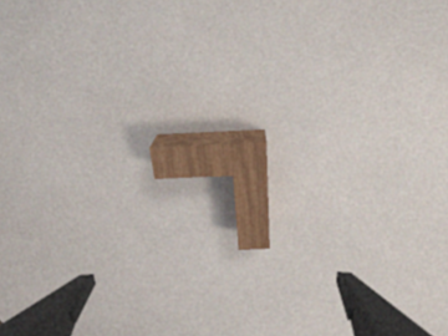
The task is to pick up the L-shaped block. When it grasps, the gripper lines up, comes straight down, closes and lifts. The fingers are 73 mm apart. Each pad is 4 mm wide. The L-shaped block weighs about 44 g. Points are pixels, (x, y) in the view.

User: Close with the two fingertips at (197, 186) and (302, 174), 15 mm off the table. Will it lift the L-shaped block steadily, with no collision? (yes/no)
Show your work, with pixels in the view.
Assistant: Way in: clear.
The fingers overlap it by 8 mm from their tips.
Width at the pads: 22 mm
Once gripped, the pads press on it about 5° from head-on.
Weight: about 44 g
Center of mass: (230, 177), 14 mm horizontally from the middle of where it's gripped
The pads can hold that.
Answer: yes
